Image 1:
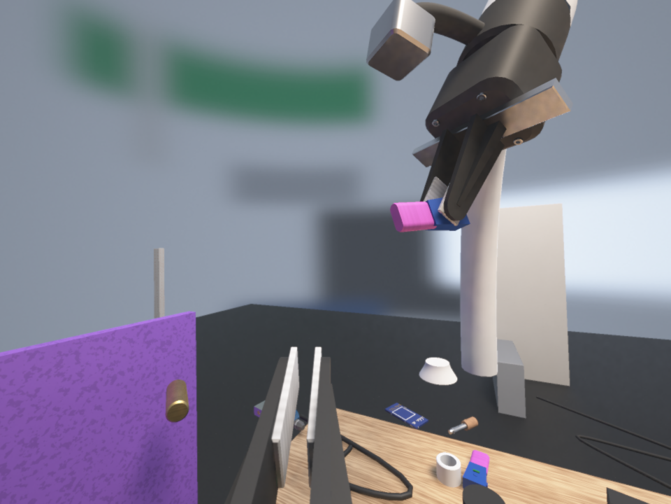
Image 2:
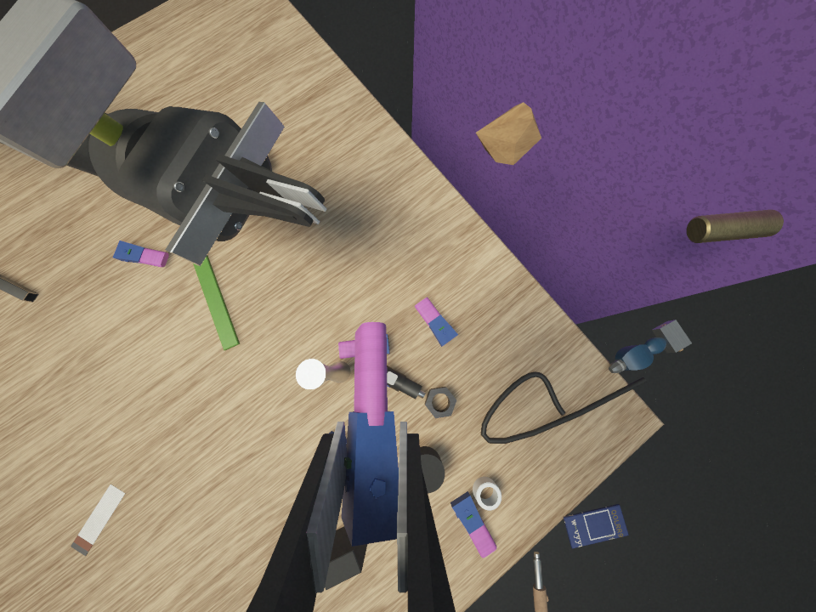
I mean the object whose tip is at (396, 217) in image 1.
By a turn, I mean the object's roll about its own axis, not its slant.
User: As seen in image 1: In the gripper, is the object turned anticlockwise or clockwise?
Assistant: anticlockwise
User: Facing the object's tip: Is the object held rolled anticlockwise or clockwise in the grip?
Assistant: anticlockwise
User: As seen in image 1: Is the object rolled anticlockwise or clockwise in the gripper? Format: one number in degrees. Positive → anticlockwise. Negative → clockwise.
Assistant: +17
